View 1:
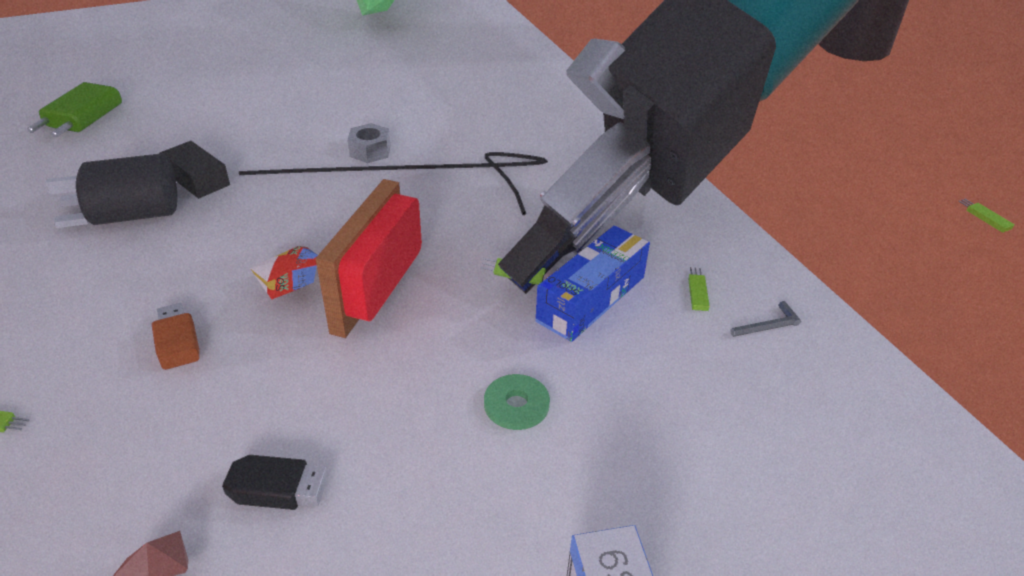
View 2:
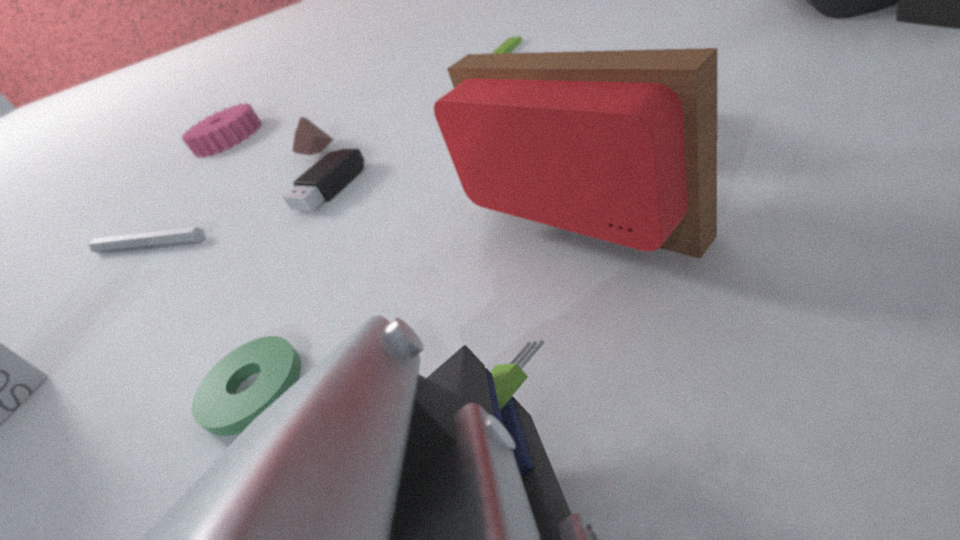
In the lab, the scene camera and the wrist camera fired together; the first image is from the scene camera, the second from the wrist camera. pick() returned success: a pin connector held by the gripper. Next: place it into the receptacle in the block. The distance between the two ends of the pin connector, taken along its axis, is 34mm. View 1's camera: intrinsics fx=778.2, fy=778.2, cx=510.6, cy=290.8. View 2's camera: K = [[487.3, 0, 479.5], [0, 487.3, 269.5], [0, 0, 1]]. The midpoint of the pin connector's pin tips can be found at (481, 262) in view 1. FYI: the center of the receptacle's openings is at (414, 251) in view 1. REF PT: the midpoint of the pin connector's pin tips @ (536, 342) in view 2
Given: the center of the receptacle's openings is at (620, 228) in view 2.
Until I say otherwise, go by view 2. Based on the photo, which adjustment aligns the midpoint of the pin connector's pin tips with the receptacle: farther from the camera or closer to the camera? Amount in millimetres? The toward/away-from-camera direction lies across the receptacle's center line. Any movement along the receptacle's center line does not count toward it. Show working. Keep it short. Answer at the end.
View 2: tip at (536, 342), receptacle at (620, 228)
View 1: tip at (481, 262), receptacle at (414, 251)
Let g be the gap along the axis, d the offset away from view 2's camera, and s the offset to the right in view 2
s ≈ 2.4 mm
In view 2 it looks 27.8 mm out along the axis: 0.77 g + 0.64 d - 0.01 s = 27.8
In view 1 it looks -2.1 mm across the axis (down is positive): 1.0 d - 0.09 s = -2.1
Solving: g = 37.7 mm, d = -1.9 mm
=> 1.9 mm farther

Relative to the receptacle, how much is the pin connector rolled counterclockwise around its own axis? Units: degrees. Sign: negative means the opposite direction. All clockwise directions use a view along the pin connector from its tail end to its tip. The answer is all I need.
+35
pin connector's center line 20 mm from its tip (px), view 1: (517, 271)
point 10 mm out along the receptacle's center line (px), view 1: (431, 255)
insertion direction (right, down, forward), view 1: [-0.95, -0.22, 0.23]
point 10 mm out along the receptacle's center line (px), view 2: (597, 254)
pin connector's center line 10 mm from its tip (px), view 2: (505, 378)
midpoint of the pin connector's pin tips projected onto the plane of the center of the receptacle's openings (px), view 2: (631, 230)
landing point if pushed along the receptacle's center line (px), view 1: (416, 248)

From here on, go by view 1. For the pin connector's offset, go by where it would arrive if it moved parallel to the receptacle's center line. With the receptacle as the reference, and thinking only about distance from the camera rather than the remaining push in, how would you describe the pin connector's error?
Further from the camera than the target
